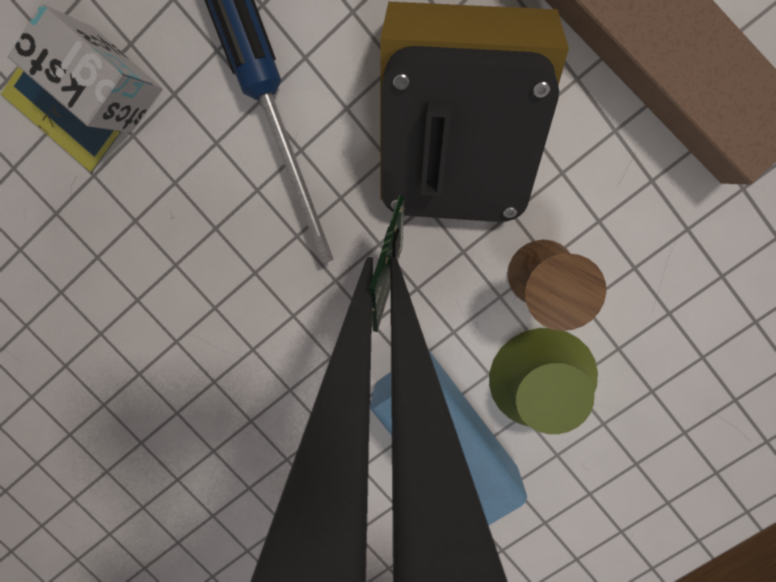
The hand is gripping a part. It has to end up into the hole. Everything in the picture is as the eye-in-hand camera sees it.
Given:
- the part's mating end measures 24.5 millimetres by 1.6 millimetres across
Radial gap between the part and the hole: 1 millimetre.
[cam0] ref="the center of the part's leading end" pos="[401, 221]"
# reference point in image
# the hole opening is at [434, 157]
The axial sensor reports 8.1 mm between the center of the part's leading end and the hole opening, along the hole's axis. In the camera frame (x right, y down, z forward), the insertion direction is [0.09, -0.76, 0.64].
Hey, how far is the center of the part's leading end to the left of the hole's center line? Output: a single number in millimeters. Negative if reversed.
8.7

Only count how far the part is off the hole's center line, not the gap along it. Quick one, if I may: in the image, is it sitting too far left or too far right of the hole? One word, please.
left

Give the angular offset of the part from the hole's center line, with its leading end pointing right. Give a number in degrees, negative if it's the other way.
8.8

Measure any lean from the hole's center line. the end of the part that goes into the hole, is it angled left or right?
right

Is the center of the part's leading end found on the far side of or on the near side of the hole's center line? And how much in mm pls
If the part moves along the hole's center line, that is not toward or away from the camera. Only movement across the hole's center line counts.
19.7 mm to the far side

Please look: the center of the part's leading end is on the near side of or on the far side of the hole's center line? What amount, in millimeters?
19.7 mm to the far side

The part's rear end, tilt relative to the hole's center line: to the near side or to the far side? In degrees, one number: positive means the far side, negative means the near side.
7.4

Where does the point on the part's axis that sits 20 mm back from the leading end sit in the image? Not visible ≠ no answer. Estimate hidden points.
[386, 271]

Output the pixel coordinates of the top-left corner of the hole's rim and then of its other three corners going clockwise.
[432, 116], [445, 117], [437, 192], [425, 191]

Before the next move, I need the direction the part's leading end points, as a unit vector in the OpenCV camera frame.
[0.24, -0.82, 0.52]

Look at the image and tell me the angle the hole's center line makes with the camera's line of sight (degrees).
35.3

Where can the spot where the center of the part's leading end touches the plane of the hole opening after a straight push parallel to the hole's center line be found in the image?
[403, 205]

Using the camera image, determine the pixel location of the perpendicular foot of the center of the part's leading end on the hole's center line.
[433, 173]
